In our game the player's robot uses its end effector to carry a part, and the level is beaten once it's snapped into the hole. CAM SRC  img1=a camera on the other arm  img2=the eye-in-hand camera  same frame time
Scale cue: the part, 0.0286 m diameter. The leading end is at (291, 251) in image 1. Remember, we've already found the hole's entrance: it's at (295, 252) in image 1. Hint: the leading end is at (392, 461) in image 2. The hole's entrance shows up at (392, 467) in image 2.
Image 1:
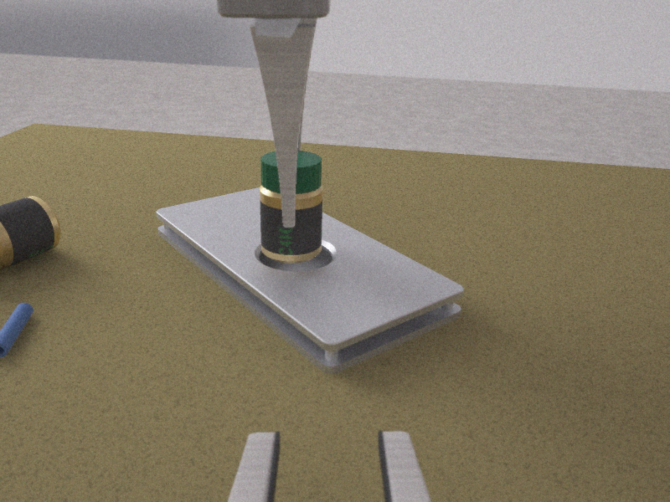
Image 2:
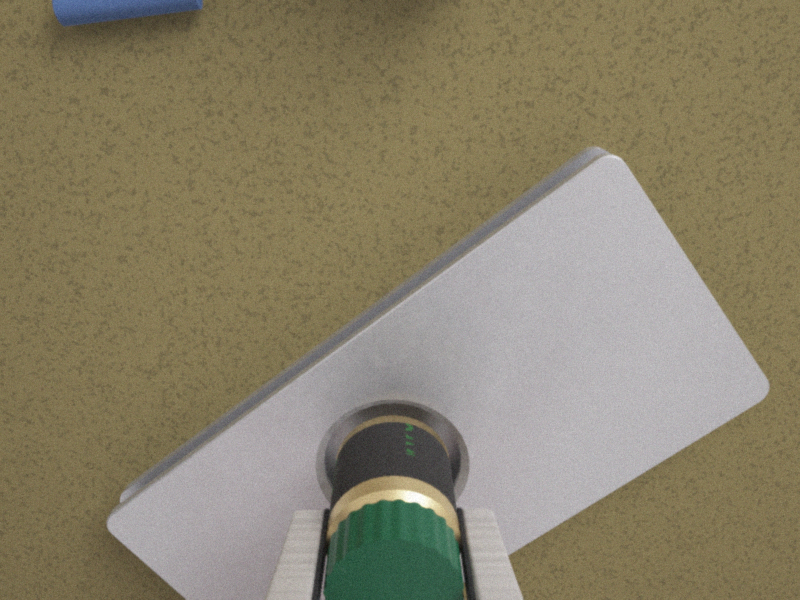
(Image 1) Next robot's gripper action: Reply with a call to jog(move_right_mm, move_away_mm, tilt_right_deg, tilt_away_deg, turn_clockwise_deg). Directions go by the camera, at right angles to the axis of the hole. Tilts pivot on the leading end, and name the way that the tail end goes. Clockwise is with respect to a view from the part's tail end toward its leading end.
jog(2.1, -0.1, 0, 0, 0)
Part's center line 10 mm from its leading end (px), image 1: (291, 232)
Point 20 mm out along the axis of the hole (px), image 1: (296, 213)
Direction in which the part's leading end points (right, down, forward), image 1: [-0.03, 0.90, 0.43]
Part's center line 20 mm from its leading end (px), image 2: (393, 510)
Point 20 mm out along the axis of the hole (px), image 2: (392, 517)
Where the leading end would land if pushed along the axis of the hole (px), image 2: (392, 460)
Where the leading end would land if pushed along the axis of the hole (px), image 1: (291, 252)
